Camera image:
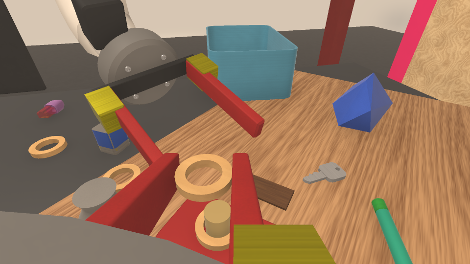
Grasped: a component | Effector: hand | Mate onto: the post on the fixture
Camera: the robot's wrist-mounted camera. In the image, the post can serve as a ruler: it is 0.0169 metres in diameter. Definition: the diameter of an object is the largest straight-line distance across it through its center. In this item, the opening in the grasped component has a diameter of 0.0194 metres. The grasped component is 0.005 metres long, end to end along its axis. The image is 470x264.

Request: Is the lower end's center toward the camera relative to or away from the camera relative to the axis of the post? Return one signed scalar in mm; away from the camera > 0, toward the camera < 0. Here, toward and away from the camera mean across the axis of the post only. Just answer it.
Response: -1.0
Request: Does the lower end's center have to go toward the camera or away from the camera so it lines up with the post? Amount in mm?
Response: away, 1.0 mm
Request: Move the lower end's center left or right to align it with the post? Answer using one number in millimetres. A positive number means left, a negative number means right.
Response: -5.8
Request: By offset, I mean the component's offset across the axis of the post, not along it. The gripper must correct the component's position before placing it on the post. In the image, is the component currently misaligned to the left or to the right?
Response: To the left
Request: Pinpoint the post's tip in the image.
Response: [217, 211]
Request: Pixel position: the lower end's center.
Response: [204, 179]
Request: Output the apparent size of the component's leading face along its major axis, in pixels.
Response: 57 px
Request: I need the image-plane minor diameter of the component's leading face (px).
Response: 41 px
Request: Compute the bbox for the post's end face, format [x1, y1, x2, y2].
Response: [203, 200, 231, 223]
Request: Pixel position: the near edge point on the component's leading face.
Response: [205, 202]
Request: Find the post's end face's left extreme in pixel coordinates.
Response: [203, 212]
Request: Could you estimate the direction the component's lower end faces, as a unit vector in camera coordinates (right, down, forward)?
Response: [0.00, 0.83, 0.56]
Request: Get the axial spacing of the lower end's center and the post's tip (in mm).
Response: 29.2 mm
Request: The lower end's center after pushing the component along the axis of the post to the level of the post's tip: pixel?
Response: [208, 213]
